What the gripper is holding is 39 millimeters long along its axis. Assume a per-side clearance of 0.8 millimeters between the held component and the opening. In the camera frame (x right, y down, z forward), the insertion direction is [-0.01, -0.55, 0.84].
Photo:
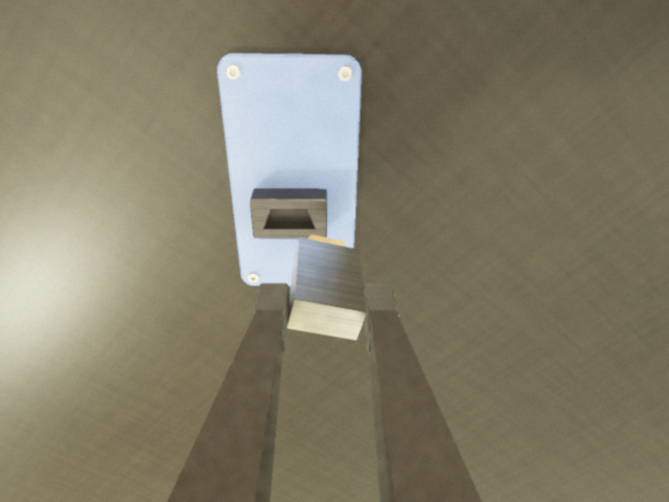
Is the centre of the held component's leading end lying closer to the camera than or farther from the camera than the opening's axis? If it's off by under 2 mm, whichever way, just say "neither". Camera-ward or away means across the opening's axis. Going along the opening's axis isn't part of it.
neither
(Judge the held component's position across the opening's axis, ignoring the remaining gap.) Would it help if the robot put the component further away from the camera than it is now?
No
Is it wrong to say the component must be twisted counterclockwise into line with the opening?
No
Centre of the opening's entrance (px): (289,220)
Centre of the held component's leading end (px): (325,245)
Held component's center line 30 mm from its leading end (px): (326,300)
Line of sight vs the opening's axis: 30.3°
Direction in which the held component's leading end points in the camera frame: [-0.02, -0.55, 0.84]
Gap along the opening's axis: 14.8 mm
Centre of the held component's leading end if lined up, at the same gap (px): (286,241)
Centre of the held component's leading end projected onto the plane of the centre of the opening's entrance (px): (325,224)
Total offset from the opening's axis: 13.9 mm
